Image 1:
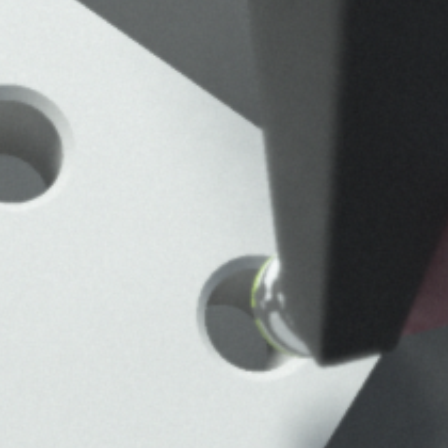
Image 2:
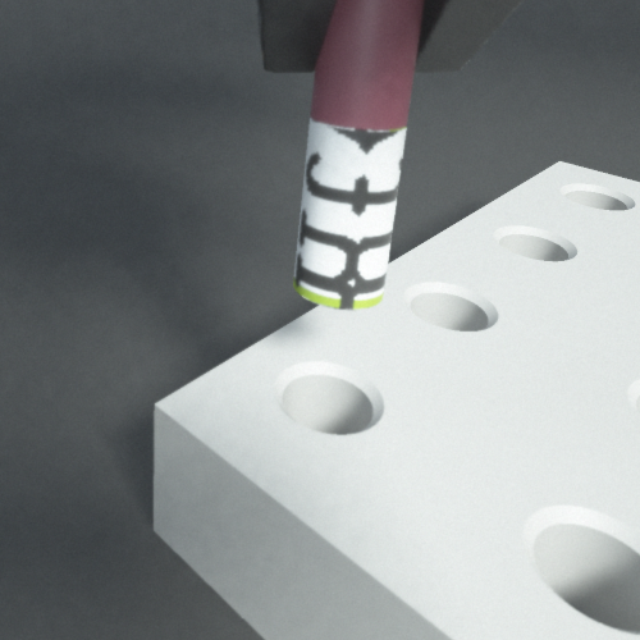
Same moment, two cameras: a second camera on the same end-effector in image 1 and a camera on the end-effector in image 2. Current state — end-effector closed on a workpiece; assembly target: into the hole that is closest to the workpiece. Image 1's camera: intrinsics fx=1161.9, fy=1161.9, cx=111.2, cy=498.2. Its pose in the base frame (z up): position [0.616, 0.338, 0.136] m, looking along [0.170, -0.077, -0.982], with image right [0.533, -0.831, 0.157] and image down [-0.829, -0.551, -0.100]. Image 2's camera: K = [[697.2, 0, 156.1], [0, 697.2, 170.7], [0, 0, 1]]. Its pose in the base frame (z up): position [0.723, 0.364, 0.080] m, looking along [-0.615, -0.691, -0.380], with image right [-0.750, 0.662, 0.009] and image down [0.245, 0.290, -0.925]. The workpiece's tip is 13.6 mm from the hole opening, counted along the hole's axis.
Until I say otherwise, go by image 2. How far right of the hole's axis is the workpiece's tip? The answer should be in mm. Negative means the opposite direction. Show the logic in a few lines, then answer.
Leading end at [337, 292], hole at [328, 395]
Gap along the axis ≈ 13.6 mm
Pushed straight in, it lands at [325, 384]
Its miss has a component of 3.9 px left
Scale that way ≈ 8.26 px/mm
Offset = 3.9 / 8.26 = 0.5 mm
Answer: -0.5
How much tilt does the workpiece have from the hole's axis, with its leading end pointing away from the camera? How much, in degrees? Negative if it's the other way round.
-8
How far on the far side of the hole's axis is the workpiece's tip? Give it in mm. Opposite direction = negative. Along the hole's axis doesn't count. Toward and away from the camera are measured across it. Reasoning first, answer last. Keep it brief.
Image 2: leading end at [337, 292], hole at [328, 395]
Image 1: leading end at [305, 302], hole at [259, 317]
Let g be the gap along the axis, d the offset away from image 2's camera, and s the offset to the right in image 2
s ≈ -0.5 mm
In image 2 it looks 11.9 mm out along the axis: 0.78 g + 0.63 d = 11.9
In image 1 it looks 4.0 mm out along the axis: 0.37 g - 0.64 d - 0.67 s = 4.0
Solving: g = 13.6 mm, d = 2.1 mm
Answer: +2.1
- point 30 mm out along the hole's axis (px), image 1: [366, 221]
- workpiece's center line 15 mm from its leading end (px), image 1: [365, 277]
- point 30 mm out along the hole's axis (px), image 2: [356, 173]
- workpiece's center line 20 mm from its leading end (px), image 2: [356, 129]
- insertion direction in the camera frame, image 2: [-0.01, 0.93, 0.38]
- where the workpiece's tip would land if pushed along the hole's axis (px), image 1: [263, 337]
